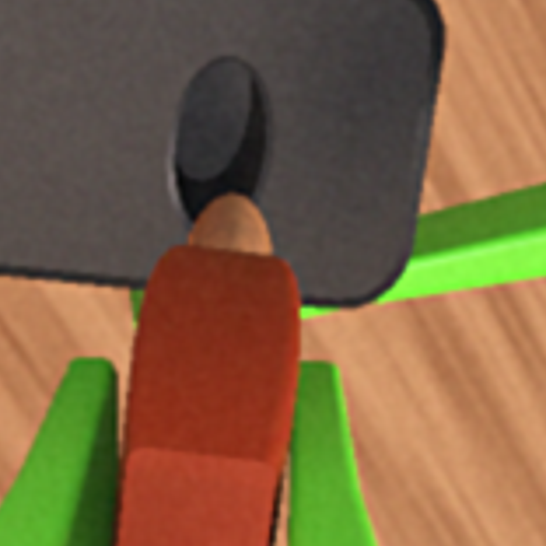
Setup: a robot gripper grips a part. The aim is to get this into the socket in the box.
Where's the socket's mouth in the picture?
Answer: (220, 150)
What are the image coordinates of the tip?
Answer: (224, 285)
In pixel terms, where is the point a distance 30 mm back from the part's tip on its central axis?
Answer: (201, 474)
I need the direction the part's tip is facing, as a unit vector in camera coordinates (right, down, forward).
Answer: [0.04, -0.34, 0.94]
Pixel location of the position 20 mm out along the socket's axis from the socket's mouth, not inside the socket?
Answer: (240, 233)
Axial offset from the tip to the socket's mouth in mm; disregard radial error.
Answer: Hard to tell from nearly end-on: about 15 to 30 mm. A look from the side would help.
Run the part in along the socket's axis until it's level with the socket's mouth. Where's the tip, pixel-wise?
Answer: (206, 196)
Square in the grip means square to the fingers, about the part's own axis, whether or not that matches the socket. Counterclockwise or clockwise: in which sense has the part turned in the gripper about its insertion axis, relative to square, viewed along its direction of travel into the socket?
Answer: Clockwise
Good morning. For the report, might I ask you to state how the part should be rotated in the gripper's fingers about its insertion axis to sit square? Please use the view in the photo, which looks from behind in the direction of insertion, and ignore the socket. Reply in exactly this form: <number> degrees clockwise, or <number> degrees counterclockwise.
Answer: 6.3 degrees counterclockwise
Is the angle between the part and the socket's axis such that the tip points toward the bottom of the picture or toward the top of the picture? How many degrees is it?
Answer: down, 1.0 degrees
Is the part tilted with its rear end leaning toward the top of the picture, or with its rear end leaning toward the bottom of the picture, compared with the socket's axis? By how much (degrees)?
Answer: up, 1.0 degrees
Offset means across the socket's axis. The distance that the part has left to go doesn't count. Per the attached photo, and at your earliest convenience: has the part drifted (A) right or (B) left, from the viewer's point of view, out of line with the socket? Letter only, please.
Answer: B
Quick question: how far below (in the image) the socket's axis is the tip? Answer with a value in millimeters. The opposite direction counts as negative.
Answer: 3
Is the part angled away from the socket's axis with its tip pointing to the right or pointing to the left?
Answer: right
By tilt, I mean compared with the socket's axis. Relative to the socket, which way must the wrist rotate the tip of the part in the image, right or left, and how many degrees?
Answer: Left, 5.2 degrees
